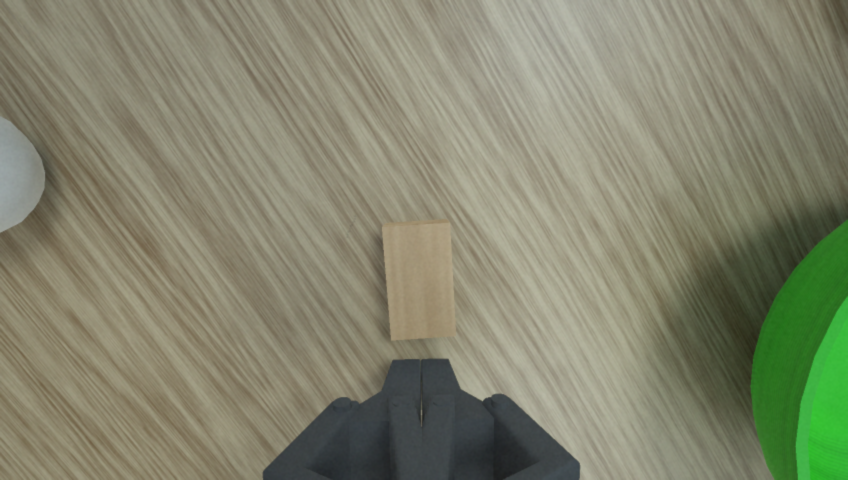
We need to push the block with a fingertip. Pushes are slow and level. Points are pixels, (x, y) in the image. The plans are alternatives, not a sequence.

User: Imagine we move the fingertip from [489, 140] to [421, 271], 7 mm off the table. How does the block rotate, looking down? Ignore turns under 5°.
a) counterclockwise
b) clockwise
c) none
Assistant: c

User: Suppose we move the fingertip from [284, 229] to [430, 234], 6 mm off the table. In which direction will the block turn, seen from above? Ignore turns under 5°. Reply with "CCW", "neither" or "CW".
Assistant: CW

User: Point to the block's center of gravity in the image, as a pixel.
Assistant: [419, 277]

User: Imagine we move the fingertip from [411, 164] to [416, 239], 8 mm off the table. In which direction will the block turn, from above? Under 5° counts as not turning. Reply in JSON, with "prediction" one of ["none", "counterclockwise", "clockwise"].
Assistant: {"prediction": "none"}

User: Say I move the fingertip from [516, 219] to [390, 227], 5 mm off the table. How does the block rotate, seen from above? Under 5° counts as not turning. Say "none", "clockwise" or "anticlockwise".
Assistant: anticlockwise

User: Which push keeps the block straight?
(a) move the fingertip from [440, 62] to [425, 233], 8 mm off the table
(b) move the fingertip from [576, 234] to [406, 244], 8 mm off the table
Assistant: (a)

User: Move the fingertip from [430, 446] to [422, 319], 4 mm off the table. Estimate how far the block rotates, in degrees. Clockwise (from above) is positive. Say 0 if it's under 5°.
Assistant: 0

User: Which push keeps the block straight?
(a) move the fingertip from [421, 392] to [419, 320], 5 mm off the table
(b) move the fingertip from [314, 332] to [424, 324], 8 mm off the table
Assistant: (a)
